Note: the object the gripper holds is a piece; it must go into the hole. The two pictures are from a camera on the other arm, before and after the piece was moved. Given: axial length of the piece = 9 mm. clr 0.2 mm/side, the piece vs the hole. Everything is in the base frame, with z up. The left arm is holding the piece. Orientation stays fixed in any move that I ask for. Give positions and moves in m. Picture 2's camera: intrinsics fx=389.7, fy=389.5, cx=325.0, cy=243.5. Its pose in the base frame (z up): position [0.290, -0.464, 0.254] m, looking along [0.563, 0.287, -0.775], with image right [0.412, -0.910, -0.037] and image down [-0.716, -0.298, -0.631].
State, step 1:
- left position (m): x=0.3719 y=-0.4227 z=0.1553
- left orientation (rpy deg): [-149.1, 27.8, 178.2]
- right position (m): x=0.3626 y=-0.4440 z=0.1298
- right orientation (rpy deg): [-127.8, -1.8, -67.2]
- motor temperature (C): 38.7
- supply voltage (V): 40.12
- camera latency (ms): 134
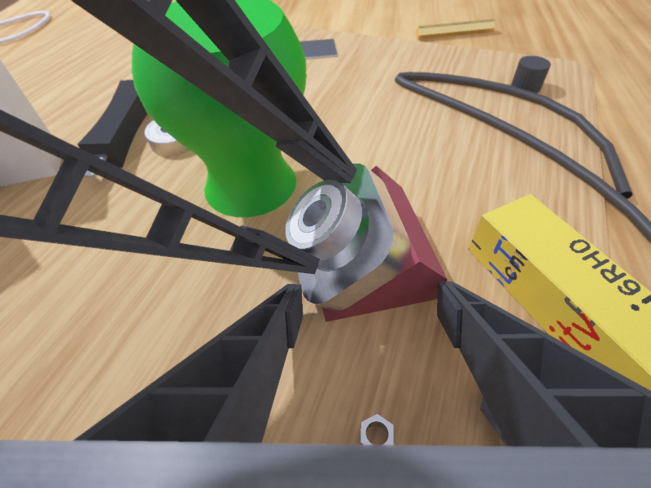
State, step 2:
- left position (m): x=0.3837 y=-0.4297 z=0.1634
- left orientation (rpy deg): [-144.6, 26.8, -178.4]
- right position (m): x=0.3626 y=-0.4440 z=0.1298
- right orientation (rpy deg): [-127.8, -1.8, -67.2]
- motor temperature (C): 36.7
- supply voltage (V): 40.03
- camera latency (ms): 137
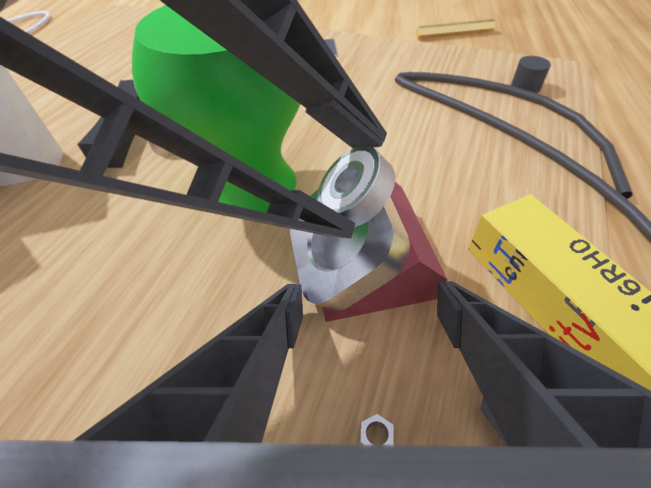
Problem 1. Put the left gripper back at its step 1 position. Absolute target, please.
x=0.3719 y=-0.4227 z=0.1553
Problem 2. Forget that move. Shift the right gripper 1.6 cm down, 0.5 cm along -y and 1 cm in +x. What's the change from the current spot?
x=0.0100 y=-0.0050 z=-0.0160
